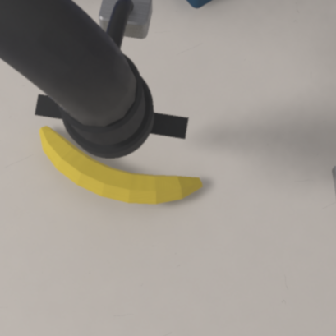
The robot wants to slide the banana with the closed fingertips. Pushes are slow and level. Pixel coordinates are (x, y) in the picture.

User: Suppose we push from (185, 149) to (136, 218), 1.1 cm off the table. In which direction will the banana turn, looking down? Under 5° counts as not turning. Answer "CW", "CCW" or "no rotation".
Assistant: CW
